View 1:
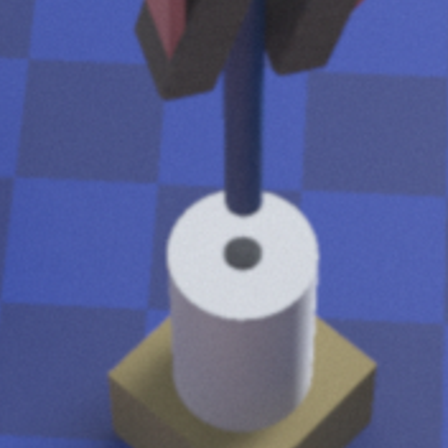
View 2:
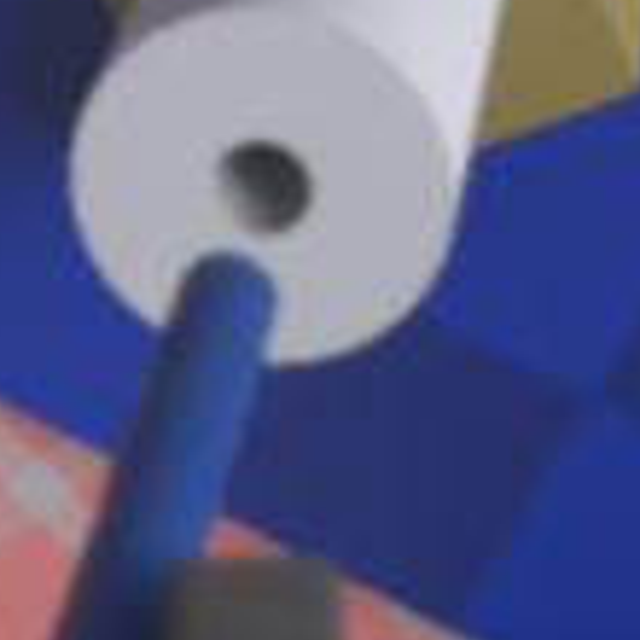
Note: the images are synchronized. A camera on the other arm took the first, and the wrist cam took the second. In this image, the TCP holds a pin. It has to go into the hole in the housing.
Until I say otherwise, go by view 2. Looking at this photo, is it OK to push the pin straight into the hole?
Yes. It's lined up and straight, so slide it straight in.
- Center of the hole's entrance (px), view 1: (242, 253)
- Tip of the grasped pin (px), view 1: (243, 200)
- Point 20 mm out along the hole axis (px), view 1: (242, 165)
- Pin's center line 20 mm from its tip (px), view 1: (243, 105)
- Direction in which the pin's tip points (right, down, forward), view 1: [0.03, 0.51, 0.86]
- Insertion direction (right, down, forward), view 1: [0.03, 0.51, 0.86]
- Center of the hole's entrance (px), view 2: (261, 188)
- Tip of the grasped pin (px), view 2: (227, 298)
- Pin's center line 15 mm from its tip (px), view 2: (175, 453)
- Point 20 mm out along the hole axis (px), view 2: (198, 376)
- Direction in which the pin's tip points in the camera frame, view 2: [0.22, -0.35, 0.91]
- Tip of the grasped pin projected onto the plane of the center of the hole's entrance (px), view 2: (264, 188)
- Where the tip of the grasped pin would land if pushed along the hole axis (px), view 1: (243, 253)
